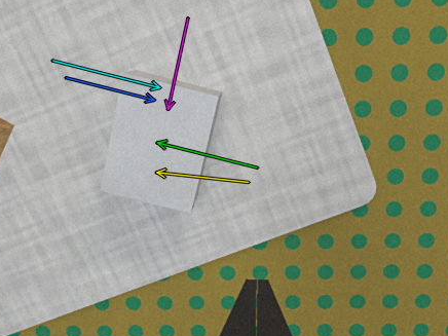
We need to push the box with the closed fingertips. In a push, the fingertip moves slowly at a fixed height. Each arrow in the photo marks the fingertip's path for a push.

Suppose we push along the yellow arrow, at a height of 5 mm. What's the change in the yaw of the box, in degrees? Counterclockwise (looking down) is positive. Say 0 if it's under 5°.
-37
